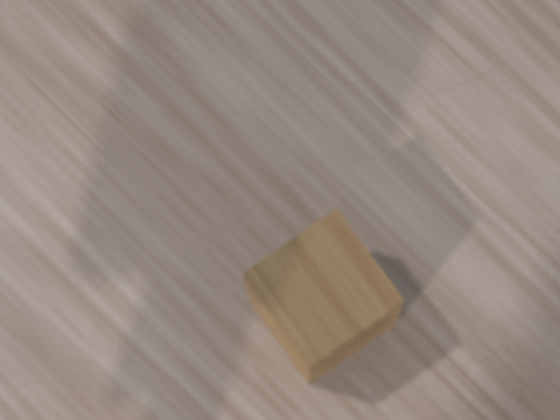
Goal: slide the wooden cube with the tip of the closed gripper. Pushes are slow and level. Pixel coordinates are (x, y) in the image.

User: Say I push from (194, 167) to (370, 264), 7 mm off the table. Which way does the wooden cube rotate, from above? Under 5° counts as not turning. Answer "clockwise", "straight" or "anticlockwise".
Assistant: clockwise
